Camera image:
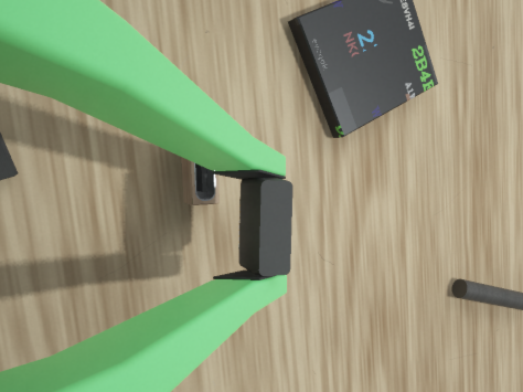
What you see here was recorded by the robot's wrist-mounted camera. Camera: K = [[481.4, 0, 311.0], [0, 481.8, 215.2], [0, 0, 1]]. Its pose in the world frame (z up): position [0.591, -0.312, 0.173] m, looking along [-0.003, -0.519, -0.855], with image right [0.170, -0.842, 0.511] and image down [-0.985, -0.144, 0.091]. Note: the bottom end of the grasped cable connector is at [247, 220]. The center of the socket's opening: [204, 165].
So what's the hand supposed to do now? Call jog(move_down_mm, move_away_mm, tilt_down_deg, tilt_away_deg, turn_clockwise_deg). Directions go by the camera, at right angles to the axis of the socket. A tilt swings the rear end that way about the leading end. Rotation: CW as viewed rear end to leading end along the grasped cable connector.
jog(-16.5, -11.3, 1, 7, -4)

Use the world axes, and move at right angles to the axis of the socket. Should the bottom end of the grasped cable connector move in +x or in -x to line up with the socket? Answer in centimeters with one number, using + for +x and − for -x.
+1.6

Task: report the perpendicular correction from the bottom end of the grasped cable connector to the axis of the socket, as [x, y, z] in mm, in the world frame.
[16.1, 11.9, 0.0]

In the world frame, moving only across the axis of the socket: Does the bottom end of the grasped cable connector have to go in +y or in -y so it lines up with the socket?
+y

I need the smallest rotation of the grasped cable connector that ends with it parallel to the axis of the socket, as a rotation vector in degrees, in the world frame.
[7, 0, 0]

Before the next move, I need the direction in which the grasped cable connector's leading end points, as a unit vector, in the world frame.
[-0.01, -0.12, -0.99]

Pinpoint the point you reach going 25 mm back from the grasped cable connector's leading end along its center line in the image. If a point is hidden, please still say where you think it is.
[273, 227]

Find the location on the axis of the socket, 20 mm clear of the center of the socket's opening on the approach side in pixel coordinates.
[225, 165]

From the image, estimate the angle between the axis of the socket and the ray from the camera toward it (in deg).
18.3°

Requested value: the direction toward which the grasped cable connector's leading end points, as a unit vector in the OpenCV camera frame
[-0.41, -0.07, 0.91]

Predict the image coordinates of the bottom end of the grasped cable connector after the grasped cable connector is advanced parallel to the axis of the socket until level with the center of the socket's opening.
[228, 216]

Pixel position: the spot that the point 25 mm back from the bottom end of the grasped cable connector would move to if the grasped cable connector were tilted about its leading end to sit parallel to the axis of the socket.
[282, 229]
